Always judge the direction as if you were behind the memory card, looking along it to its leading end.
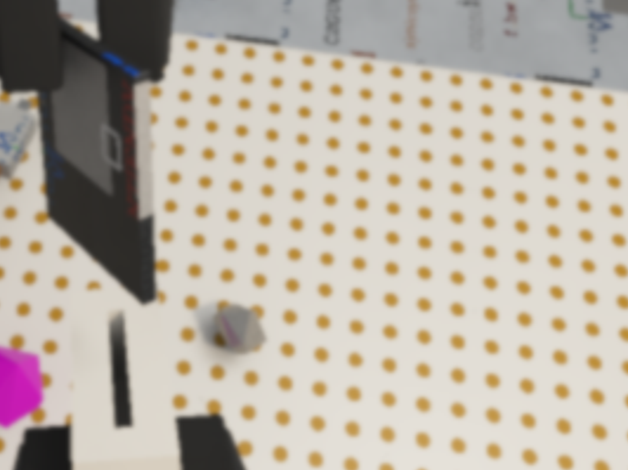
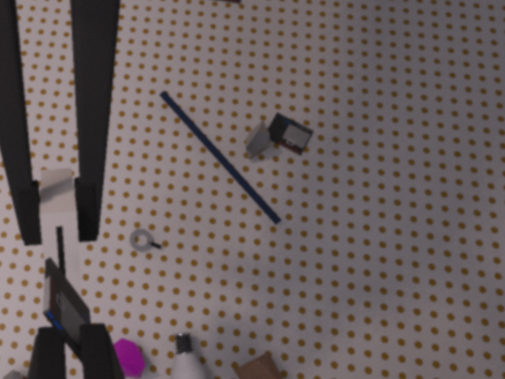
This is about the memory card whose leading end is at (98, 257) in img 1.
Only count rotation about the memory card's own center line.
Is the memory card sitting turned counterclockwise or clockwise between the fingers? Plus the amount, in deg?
30.1° counterclockwise
